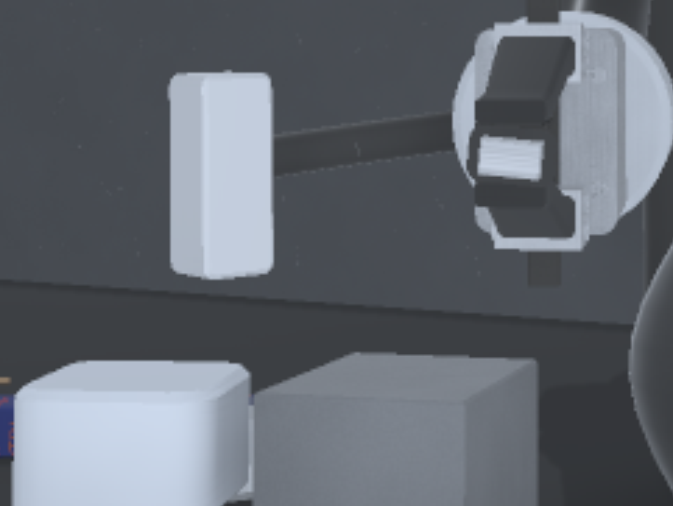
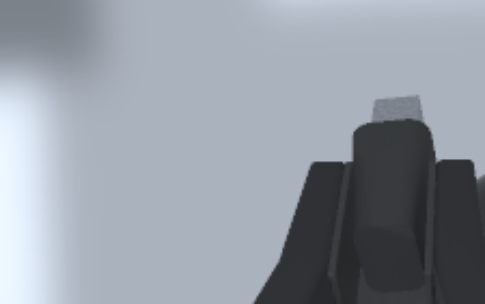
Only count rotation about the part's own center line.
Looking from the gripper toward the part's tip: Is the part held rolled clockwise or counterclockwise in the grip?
Counterclockwise

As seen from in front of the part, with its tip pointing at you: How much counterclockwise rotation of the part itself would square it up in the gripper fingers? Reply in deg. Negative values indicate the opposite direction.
6

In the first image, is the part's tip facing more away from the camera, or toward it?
Toward
